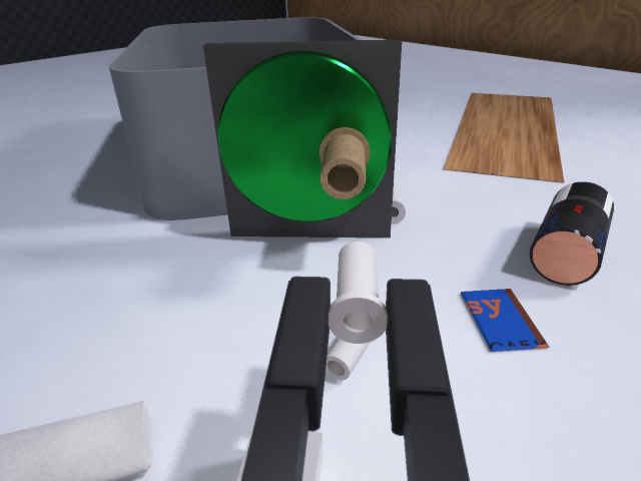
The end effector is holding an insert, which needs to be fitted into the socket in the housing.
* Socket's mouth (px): (342, 179)
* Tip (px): (357, 257)
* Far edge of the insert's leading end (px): (356, 272)
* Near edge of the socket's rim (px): (343, 164)
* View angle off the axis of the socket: 24°
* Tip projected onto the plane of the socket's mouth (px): (357, 170)
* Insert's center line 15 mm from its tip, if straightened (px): (357, 291)
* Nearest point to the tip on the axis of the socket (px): (337, 267)
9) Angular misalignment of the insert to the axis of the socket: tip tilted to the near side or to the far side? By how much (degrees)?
0°
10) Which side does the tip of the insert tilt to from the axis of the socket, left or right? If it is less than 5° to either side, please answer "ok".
ok
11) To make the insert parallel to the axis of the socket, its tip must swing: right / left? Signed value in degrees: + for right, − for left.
0
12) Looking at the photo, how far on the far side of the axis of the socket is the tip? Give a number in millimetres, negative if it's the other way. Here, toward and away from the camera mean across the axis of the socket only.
-4
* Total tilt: 0°
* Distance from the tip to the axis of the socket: 6 mm
